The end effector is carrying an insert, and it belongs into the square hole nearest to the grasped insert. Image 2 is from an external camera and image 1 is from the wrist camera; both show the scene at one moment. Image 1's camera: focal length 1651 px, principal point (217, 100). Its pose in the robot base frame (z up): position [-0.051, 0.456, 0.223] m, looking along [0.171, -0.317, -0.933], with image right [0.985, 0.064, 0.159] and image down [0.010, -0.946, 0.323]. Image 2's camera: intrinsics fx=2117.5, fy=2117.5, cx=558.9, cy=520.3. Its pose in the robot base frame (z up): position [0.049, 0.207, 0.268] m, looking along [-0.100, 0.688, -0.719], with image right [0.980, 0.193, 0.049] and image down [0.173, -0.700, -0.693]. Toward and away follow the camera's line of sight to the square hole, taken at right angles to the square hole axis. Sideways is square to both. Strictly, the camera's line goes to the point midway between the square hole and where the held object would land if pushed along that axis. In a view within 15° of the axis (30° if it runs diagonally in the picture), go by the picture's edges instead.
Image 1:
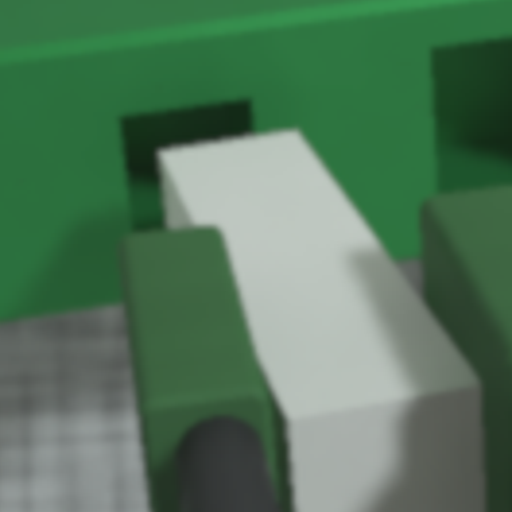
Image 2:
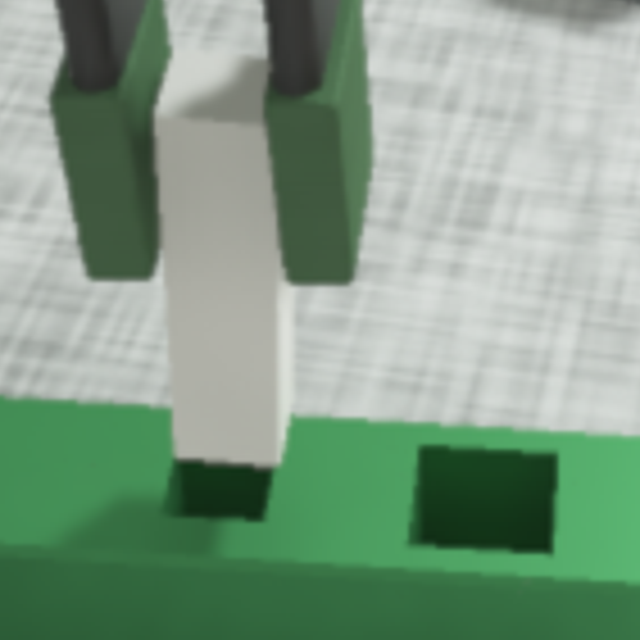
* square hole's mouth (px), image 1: (191, 169)
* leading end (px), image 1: (234, 205)
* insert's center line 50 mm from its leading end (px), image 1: (383, 473)
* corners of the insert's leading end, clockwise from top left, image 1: (159, 152), (296, 130), (306, 256), (173, 279)
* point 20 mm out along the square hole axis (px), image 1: (223, 248)
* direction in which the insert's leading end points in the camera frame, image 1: [-0.19, -0.31, 0.93]
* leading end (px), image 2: (234, 426)
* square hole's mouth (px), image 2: (220, 481)
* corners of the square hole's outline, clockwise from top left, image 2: (177, 443), (278, 449), (264, 522), (160, 515)
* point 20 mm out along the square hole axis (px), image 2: (209, 369)
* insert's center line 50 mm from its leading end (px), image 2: (224, 101)
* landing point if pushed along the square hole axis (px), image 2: (239, 483)
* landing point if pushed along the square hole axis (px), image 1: (217, 166)

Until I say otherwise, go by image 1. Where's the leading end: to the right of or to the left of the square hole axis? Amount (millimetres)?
right, 2.5 mm

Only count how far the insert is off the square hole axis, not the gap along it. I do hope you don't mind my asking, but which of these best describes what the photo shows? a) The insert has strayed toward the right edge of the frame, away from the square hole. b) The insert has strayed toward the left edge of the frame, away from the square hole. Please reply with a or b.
a

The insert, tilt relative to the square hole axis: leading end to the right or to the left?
left

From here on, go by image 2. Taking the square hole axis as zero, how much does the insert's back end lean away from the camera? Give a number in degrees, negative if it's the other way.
0.1

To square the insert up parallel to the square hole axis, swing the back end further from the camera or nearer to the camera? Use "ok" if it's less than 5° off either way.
ok
